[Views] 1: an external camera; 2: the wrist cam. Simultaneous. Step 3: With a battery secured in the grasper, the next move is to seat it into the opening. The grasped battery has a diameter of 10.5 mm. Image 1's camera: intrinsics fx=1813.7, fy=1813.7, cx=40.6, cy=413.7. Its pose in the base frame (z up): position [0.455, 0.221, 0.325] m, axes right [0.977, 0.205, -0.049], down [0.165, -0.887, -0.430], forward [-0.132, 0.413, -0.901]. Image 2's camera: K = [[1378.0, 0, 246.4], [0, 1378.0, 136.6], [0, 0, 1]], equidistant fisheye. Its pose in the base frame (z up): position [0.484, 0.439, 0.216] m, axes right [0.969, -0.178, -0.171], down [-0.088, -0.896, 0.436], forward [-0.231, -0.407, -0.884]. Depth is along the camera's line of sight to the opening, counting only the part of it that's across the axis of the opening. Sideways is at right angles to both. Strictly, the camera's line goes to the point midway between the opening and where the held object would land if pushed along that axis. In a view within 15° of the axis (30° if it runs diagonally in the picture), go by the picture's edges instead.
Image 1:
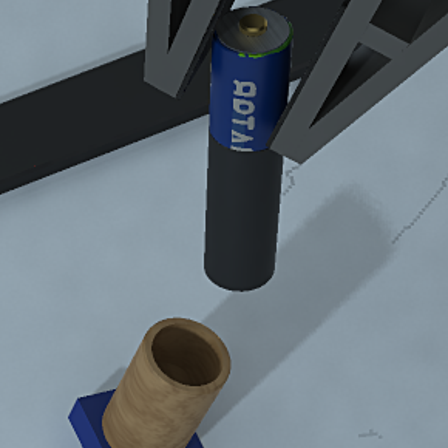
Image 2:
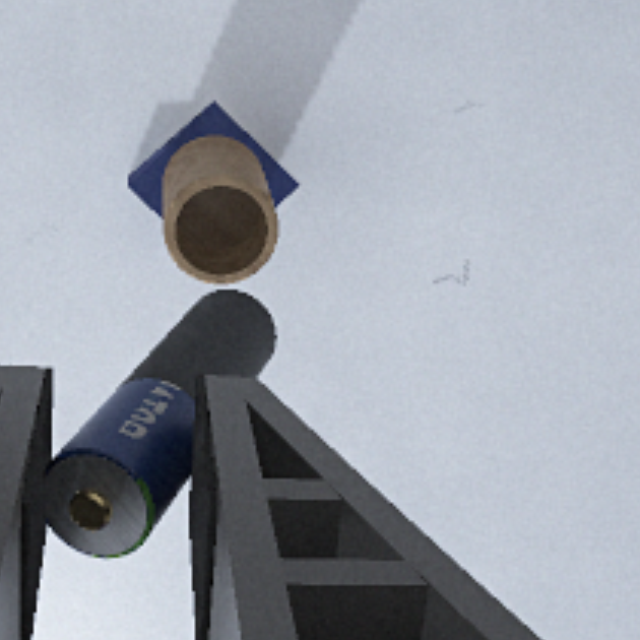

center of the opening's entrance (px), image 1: (187, 354)
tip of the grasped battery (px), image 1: (239, 267)
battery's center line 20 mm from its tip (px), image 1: (244, 167)
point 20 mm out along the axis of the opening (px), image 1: (229, 281)
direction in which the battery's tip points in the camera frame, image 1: [0.04, 0.64, 0.76]
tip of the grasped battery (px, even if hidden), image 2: (232, 332)
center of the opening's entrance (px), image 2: (221, 230)
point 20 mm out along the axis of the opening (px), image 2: (229, 279)
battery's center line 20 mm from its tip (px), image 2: (178, 399)
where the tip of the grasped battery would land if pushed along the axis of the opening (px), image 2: (220, 257)
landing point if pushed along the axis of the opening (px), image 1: (180, 370)
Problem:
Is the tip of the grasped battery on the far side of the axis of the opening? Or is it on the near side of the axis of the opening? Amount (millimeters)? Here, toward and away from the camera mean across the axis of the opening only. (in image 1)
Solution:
3.6 mm to the near side
